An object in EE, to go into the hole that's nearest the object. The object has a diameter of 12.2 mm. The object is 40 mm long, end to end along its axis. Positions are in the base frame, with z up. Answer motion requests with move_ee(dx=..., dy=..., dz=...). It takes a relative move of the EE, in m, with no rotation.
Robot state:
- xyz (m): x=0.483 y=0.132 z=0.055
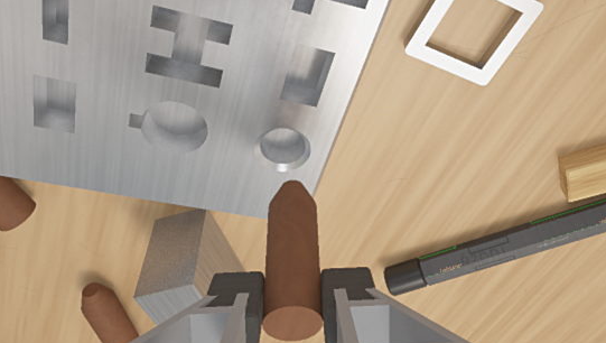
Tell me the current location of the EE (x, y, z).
x=0.483 y=0.132 z=0.055
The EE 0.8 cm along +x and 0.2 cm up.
move_ee(dx=0.008, dy=0.000, dz=0.002)
